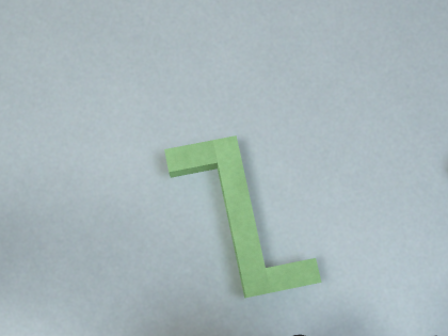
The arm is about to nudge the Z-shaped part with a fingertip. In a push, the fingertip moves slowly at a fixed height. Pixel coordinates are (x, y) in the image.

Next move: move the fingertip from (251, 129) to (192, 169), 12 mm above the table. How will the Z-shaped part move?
It slides, and turns counterclockwise by about 30° (seen from above).
